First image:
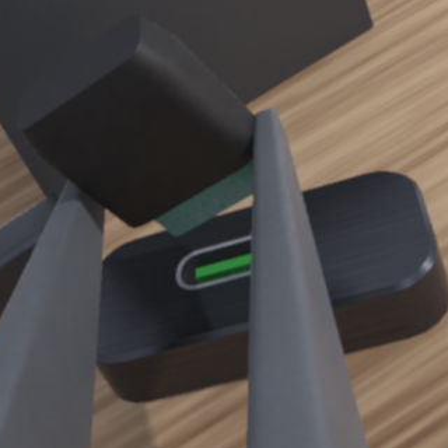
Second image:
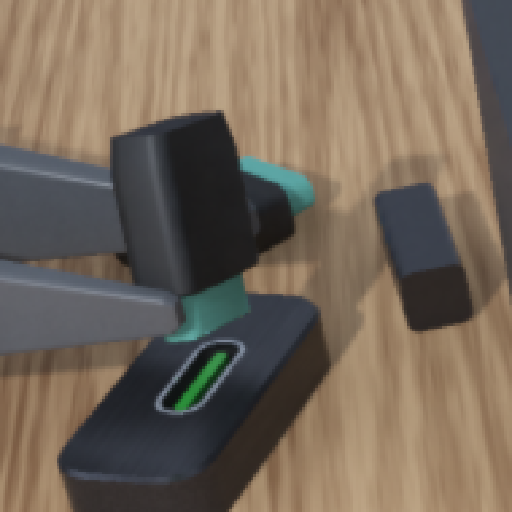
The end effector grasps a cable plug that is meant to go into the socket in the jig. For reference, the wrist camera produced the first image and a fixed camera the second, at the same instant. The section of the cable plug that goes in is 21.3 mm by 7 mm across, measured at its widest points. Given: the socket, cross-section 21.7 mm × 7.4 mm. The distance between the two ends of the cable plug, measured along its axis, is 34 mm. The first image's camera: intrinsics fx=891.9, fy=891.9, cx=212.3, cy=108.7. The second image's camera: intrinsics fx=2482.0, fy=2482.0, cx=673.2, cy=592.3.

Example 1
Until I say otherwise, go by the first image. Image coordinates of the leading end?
x=220, y=197

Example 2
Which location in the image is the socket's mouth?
x=242, y=257

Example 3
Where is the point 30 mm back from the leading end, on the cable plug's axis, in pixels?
x=94, y=87

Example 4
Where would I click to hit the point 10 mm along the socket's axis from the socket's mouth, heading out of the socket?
x=220, y=213

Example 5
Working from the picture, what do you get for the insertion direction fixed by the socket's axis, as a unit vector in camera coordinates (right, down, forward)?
[0.36, 0.77, 0.52]

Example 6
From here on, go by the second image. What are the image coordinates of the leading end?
x=208, y=325

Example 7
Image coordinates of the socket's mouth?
x=200, y=375

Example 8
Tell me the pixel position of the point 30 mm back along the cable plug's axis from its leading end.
x=172, y=146

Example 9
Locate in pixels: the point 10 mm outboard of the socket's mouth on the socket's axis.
x=187, y=325

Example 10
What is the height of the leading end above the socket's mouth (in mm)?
10.1 mm

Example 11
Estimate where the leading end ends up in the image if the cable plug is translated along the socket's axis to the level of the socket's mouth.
x=221, y=377

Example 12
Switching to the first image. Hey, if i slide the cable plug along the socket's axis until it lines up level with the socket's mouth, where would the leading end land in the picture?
x=242, y=240

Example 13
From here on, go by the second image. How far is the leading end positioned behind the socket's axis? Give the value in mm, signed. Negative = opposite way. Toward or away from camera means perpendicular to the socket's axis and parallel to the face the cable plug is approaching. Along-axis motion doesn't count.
-2.1

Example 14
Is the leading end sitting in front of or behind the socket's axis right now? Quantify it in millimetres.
In front, 2.1 mm

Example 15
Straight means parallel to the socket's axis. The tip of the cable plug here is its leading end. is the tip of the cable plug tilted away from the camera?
no

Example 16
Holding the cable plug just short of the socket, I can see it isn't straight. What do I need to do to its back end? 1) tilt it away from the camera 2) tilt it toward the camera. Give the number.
2

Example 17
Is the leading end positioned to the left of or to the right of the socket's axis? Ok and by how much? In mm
Right, 3.3 mm

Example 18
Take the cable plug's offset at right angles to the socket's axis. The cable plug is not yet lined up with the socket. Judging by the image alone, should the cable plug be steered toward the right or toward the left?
Toward the left

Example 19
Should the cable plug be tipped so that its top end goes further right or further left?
left

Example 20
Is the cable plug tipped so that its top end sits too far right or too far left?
right
